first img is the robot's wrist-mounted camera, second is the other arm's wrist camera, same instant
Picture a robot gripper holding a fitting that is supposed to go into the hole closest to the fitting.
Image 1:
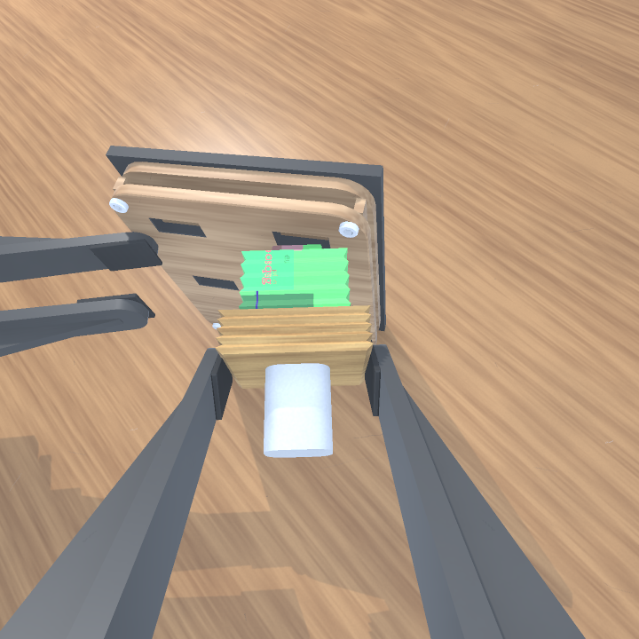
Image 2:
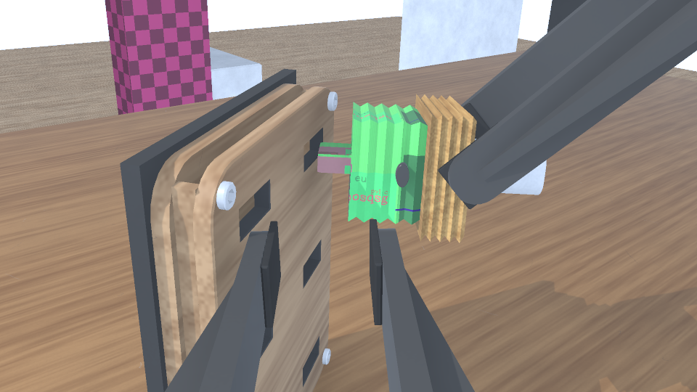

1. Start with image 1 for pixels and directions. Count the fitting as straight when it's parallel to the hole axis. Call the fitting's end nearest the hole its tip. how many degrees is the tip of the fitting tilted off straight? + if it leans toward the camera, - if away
-4°
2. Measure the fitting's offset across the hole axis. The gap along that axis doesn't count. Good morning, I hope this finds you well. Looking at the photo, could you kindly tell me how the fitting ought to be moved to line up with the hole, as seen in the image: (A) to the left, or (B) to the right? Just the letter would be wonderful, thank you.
B
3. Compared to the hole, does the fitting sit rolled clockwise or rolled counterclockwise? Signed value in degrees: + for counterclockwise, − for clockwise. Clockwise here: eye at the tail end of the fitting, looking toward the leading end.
-7
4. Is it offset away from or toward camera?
Away
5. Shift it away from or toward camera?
Toward
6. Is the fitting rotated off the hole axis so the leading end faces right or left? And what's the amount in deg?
left, 14°
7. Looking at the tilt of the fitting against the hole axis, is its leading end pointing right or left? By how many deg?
left, 14°
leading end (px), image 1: [297, 249]
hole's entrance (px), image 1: [301, 241]
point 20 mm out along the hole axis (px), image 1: [287, 294]
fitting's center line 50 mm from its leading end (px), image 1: [298, 396]
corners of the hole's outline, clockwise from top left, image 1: [272, 231], [327, 237], [330, 251], [278, 245]
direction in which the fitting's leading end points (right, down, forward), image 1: [-0.03, -0.91, 0.41]
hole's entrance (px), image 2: [313, 149]
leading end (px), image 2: [318, 156]
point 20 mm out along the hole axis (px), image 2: [378, 156]
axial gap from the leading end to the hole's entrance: 0.0021 m
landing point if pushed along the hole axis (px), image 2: [312, 155]
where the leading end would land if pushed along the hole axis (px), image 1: [298, 244]
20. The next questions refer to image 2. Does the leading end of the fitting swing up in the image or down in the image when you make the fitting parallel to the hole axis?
up
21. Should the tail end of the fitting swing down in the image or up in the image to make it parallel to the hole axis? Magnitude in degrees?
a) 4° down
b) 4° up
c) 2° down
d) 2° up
a
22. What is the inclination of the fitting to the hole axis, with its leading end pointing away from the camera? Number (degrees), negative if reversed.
-14
